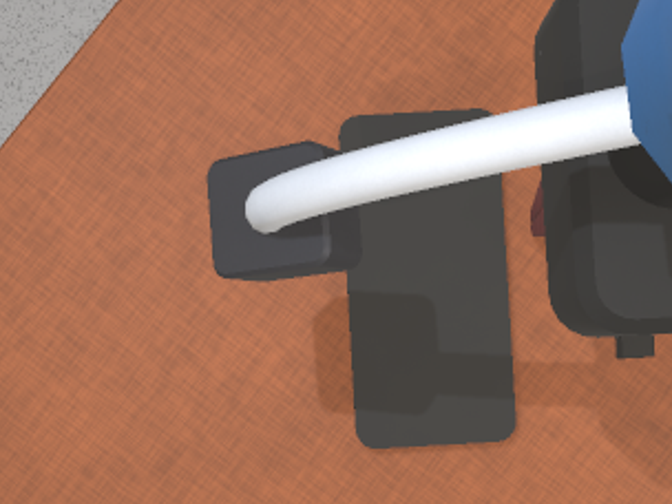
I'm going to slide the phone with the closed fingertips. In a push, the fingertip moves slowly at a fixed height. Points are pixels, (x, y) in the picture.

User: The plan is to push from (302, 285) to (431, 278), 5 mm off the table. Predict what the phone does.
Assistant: It slides along with almost no turn.
